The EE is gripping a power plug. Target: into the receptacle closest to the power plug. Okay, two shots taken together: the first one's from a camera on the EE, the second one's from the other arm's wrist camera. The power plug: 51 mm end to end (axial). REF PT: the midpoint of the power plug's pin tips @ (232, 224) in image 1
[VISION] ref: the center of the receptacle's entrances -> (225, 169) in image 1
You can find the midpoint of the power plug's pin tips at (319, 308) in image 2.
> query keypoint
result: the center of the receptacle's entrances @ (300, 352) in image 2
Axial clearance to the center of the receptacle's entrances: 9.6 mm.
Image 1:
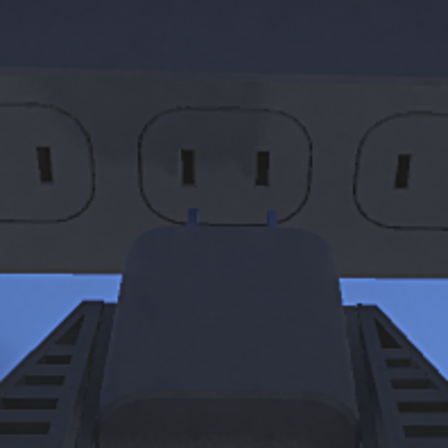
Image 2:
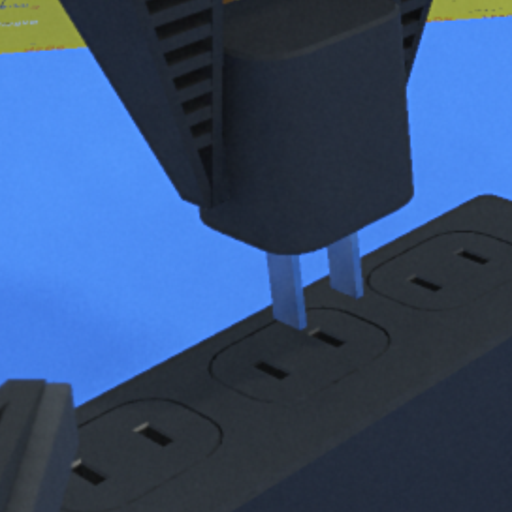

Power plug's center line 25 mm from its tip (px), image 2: (304, 171)
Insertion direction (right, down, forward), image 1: [-0.03, -0.54, 0.84]
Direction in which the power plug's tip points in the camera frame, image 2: [0.04, 0.90, 0.43]
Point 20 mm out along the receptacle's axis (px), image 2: (288, 248)
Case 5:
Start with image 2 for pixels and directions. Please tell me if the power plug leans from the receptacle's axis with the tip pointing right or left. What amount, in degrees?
0°
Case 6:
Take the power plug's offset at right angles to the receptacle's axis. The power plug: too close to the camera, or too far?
Too close
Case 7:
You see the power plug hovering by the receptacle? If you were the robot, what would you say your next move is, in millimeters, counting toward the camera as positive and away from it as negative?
-2.7 mm
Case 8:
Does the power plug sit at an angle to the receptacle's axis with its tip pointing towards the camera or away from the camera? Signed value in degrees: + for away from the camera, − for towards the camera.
0
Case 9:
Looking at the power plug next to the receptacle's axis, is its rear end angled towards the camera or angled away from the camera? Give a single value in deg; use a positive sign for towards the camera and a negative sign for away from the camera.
0
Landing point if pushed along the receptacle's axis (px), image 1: (232, 192)
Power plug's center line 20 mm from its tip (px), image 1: (230, 302)
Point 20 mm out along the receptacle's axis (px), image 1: (222, 238)
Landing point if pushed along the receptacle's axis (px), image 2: (324, 358)
